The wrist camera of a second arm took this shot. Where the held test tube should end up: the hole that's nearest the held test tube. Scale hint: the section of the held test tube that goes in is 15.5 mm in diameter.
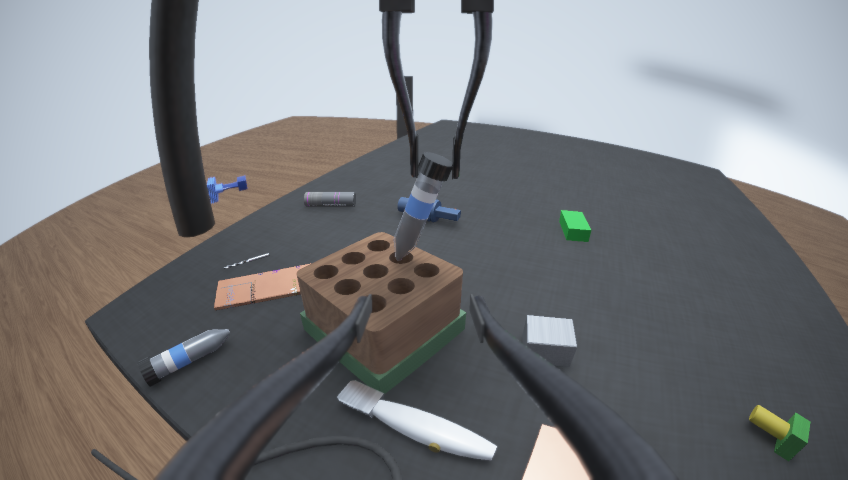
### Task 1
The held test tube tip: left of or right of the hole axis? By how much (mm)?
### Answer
Left, 2.2 mm
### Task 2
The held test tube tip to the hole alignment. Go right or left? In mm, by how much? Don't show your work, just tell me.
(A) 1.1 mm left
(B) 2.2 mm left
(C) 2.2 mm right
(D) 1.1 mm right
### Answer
C
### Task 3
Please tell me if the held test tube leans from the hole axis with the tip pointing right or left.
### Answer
Left
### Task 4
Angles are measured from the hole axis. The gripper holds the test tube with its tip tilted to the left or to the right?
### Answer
The tip is tilted to the left.
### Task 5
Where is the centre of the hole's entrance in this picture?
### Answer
(401, 257)
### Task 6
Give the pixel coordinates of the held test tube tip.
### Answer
(398, 259)
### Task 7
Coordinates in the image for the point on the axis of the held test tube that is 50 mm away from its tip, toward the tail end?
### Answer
(423, 194)
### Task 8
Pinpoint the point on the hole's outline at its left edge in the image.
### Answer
(389, 257)
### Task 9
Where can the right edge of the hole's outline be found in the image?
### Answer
(413, 256)
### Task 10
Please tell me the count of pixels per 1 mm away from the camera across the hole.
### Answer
0.8
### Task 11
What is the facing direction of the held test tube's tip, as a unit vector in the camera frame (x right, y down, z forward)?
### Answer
[-0.35, 0.81, 0.47]
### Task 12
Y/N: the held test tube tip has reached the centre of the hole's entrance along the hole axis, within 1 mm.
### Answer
Yes
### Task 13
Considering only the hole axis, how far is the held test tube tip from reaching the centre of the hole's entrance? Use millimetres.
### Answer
0.8 mm
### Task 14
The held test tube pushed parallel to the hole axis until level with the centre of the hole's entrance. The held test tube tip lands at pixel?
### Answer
(398, 260)
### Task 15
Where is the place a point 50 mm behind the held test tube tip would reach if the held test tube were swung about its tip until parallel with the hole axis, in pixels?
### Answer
(395, 189)
